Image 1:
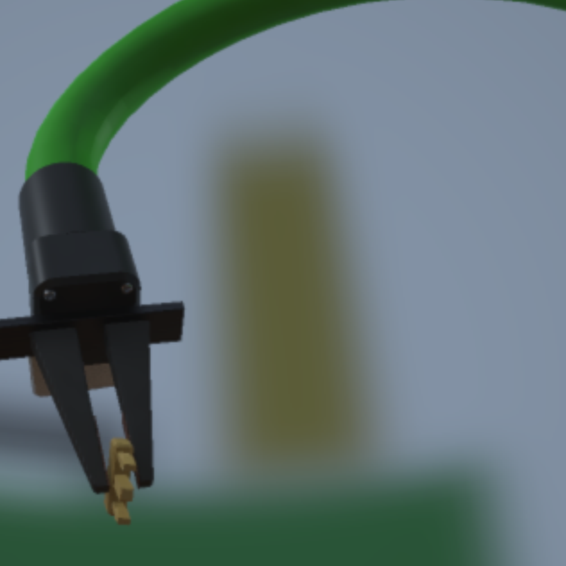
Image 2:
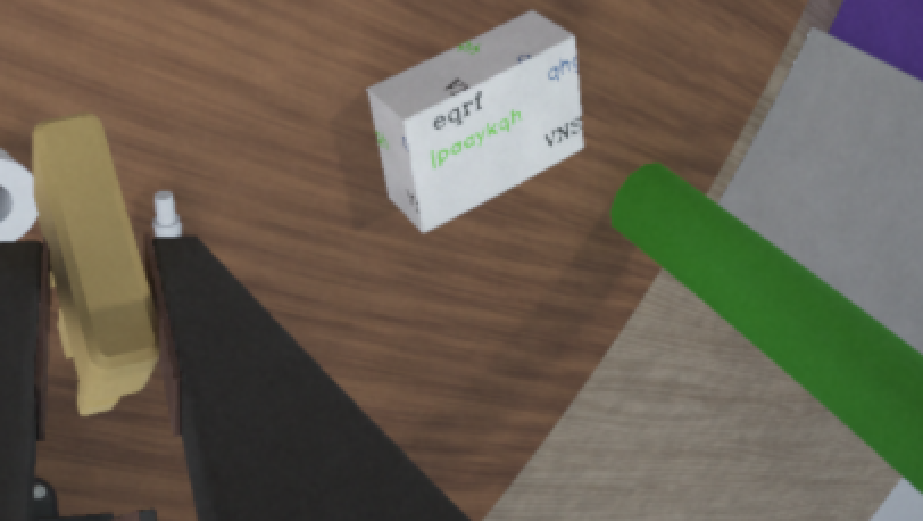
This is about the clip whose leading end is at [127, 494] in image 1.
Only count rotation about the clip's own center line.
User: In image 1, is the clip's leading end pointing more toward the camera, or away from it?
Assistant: Toward
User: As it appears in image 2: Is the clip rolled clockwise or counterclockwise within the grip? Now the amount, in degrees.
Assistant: 12.2 degrees counterclockwise
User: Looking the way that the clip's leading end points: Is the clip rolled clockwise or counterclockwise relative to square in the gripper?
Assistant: Counterclockwise
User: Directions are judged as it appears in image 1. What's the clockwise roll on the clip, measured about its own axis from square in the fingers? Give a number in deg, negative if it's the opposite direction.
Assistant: 12.2
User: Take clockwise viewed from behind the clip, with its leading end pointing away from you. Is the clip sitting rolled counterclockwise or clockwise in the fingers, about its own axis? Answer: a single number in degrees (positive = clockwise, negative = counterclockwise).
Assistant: -12.2
